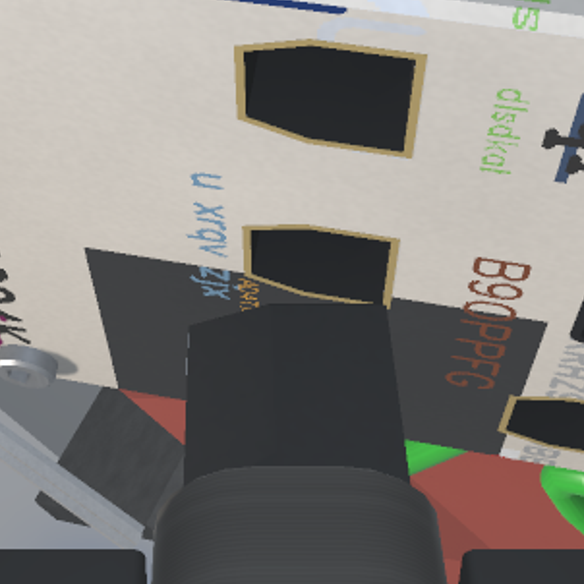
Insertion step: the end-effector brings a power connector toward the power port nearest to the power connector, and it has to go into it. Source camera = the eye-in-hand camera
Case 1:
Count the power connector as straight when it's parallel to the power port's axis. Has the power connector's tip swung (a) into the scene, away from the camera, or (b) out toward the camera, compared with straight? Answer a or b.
a
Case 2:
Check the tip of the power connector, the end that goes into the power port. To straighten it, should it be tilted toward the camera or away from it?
Toward the camera
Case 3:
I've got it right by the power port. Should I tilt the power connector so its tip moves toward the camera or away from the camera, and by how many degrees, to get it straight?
Tip toward the camera, 19°
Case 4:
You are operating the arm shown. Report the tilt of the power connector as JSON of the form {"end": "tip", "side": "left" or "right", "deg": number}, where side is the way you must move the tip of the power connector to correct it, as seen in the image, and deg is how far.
{"end": "tip", "side": "right", "deg": 9}
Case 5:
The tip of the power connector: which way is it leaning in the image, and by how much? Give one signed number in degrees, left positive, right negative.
9°
